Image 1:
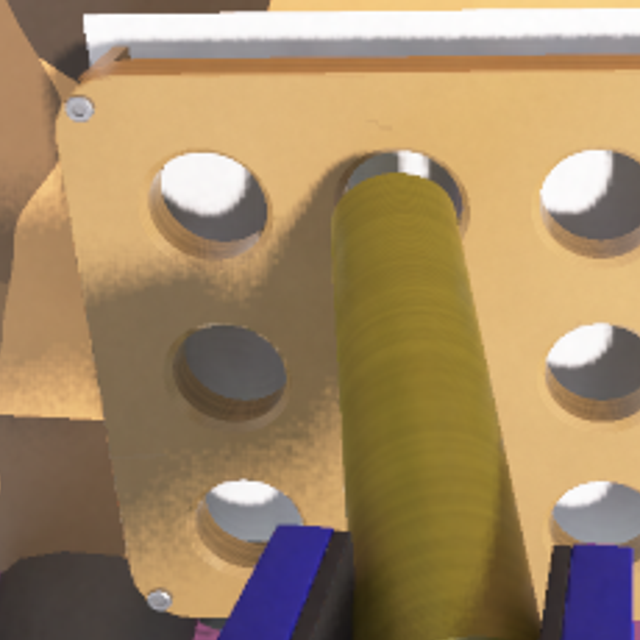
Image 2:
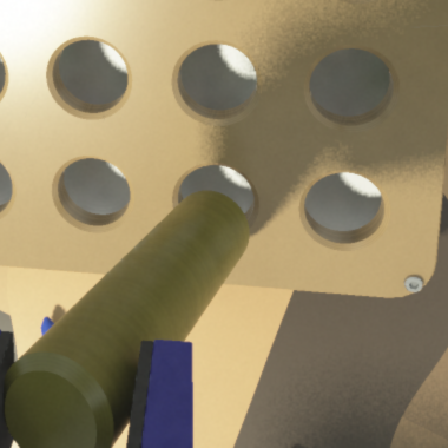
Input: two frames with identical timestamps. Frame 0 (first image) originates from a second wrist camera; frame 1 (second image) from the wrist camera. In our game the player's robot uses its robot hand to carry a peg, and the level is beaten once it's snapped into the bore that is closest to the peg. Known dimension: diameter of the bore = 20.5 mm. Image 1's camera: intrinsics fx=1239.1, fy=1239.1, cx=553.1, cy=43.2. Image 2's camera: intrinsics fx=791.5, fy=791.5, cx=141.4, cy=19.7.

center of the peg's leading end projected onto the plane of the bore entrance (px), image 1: [400, 196]
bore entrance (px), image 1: [401, 209]
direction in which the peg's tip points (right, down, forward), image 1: [-0.19, -0.45, 0.87]
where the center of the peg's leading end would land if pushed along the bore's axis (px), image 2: [215, 211]
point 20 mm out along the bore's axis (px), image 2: [209, 241]
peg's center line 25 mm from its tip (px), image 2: [181, 263]
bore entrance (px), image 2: [215, 202]

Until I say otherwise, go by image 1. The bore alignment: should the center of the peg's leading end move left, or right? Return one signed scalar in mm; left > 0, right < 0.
-1

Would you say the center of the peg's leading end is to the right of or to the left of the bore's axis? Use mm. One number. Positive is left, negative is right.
1

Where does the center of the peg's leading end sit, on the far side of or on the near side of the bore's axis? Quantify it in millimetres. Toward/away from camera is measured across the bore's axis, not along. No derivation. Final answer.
2 mm to the near side

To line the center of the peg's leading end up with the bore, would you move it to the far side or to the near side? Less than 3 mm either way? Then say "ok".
ok
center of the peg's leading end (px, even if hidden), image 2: [213, 226]
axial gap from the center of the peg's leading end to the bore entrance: 8 mm

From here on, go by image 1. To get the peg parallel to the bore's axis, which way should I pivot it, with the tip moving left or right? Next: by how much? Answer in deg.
15° right

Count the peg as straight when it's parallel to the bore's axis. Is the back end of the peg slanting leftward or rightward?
It slants rightward.
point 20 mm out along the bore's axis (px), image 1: [382, 269]
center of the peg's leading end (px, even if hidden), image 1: [393, 218]
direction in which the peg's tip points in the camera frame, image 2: [0.37, -0.11, 0.92]
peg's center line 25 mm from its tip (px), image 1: [406, 317]

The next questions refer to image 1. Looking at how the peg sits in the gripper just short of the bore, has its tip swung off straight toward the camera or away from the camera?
Its tip has swung 3° toward the camera.

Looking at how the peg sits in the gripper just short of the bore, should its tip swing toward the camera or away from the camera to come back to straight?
Its tip should swing 3° away from the camera.

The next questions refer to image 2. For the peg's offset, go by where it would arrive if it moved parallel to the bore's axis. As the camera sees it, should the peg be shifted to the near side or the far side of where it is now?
the near side

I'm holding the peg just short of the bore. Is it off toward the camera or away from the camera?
It's off away from the camera.
